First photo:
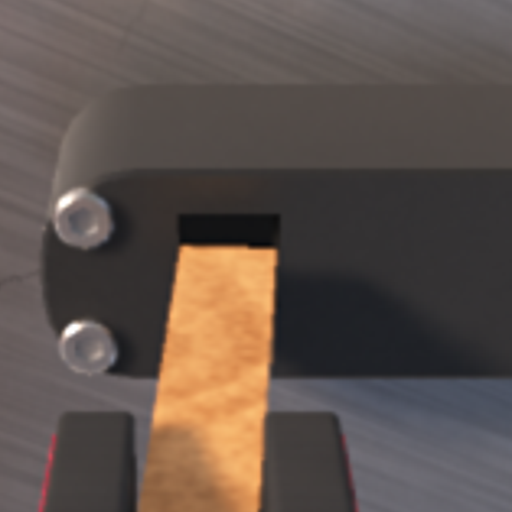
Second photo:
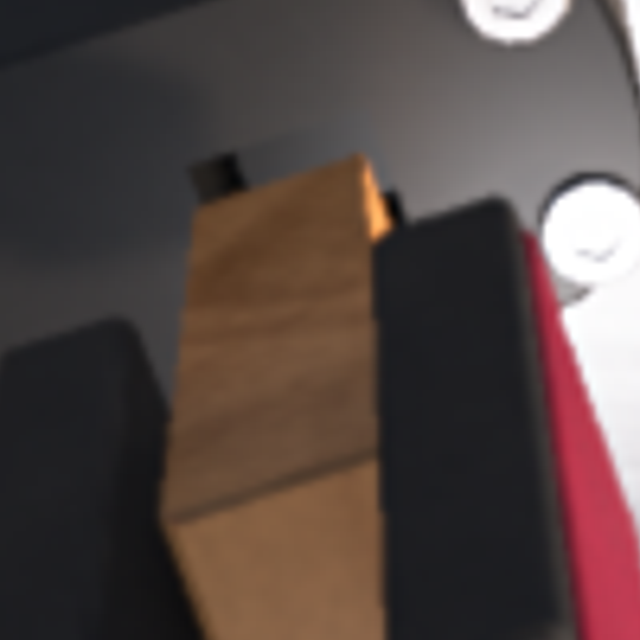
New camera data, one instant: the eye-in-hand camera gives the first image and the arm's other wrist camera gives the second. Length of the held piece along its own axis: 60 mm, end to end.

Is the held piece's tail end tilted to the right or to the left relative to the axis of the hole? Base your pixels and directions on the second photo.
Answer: right

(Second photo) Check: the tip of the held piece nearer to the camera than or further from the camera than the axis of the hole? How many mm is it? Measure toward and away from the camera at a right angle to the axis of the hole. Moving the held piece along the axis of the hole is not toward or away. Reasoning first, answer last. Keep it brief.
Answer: The second photo: tip at [307, 260], hole at [308, 223]
The first photo: tip at [228, 287], hole at [229, 261]
Let g be the gap along the axis, d the offset away from the second photo's camera, and s the offset to the right in the second photo
s ≈ 0.1 mm
In the second photo it looks 2.2 mm out along the axis: 0.33 g + 0.94 d = 2.2
In the first photo it looks 2.9 mm out along the axis: 0.39 g - 0.82 d - 0.41 s = 2.9
Solving: g = 7.2 mm, d = -0.2 mm
Answer: nearer, 0.2 mm

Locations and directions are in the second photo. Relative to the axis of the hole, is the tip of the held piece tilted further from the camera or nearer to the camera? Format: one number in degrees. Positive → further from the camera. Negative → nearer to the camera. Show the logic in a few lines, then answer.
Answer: If it were straight, the held piece would be seen about 20° from end-on
It's seen about 14° from end-on
Its tail end leans 20 - 14 = 6° nearer to the camera, so its tip points further from the camera
Answer: 6
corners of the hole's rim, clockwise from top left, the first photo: [178, 214], [280, 214], [278, 307], [179, 307]
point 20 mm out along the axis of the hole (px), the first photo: [231, 334]
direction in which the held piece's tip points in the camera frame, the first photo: [0.07, -0.59, 0.80]
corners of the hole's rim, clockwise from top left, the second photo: [186, 166], [367, 107], [428, 279], [250, 335]
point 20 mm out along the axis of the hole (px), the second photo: [298, 338]
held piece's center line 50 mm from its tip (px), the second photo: [315, 519]
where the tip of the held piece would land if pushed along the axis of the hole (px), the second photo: [310, 220]
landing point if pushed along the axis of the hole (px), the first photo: [227, 262]

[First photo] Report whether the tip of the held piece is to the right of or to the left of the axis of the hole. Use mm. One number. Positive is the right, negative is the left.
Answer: -0.2
